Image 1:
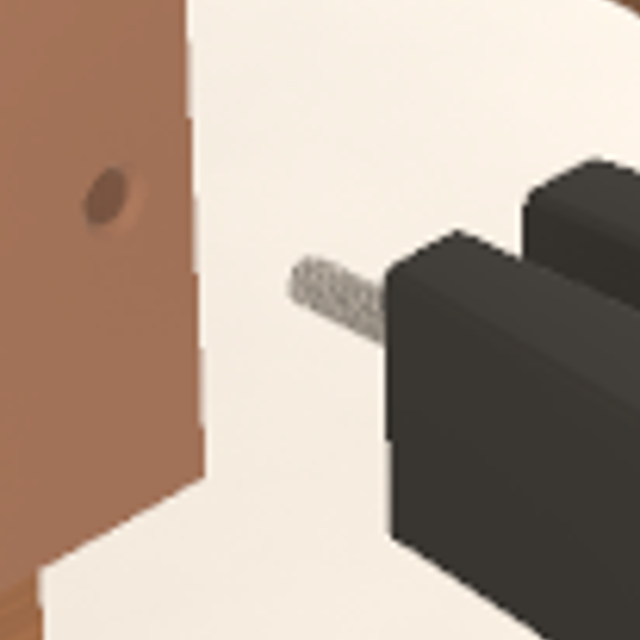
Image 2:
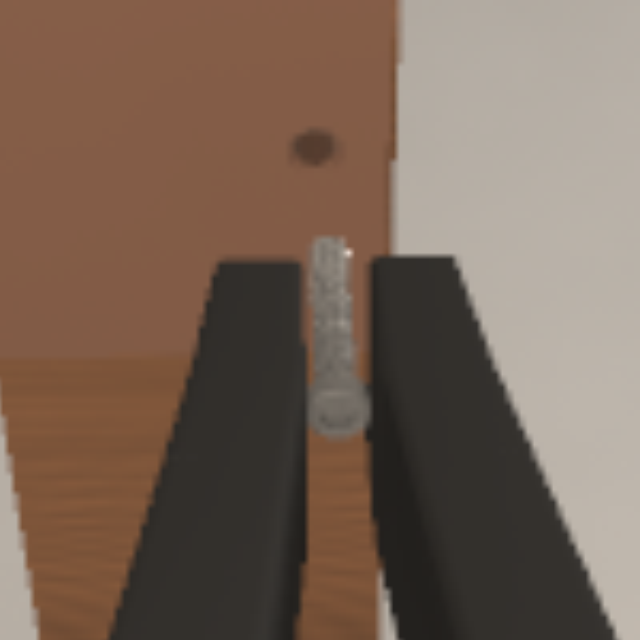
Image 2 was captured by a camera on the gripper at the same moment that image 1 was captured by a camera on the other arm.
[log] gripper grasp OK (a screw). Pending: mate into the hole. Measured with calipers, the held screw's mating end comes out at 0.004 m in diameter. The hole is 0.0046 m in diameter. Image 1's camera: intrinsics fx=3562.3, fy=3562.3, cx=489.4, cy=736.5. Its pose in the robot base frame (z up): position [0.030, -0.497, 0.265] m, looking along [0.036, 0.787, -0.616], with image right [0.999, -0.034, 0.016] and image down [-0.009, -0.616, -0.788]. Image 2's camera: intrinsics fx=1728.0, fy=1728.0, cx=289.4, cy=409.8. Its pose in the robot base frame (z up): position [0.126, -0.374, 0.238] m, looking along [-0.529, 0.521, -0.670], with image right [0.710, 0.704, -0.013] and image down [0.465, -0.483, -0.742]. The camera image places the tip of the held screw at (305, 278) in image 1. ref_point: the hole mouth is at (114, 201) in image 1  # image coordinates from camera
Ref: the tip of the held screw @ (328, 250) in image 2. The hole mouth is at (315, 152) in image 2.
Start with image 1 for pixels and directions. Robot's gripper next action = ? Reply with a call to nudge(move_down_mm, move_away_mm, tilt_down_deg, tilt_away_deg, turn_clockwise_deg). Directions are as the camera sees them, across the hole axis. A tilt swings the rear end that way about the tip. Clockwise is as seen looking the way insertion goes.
nudge(1.2, 0.0, 0, 0, 0)
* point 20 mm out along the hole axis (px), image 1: (300, 294)
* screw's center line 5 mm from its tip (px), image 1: (354, 302)
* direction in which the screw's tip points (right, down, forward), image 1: [-0.74, -0.42, 0.52]
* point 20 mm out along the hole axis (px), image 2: (320, 259)
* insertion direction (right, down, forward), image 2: [-0.02, -0.67, 0.74]
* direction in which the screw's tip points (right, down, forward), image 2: [-0.02, -0.67, 0.74]
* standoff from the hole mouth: 20 mm
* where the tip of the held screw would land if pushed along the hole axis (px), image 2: (322, 145)
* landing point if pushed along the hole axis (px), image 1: (121, 186)

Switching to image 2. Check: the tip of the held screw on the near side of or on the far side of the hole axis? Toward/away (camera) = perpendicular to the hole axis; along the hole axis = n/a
near side

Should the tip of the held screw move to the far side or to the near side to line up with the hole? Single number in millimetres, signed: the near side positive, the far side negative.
-1
